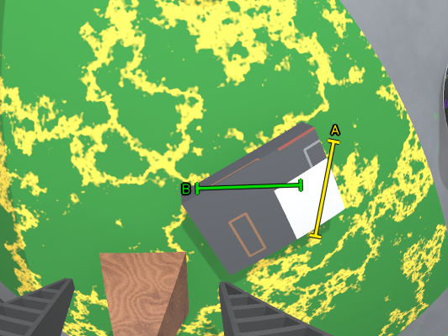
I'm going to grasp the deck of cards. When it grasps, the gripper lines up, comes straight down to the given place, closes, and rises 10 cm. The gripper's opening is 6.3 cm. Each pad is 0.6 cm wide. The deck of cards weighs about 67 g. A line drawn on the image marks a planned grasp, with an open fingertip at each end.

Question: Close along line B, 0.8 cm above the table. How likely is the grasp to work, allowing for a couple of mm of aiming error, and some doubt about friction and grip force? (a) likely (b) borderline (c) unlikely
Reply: c
